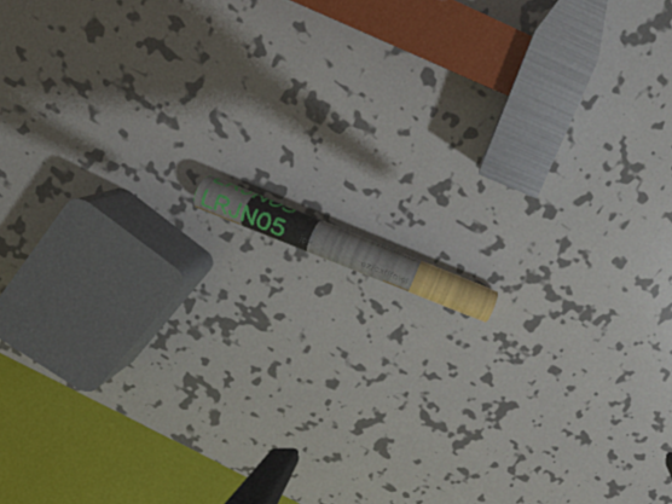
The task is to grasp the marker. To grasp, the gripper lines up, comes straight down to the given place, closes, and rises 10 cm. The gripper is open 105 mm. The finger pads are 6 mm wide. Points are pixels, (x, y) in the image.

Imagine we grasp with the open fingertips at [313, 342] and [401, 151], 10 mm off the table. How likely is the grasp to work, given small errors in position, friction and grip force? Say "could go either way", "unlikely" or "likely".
could go either way
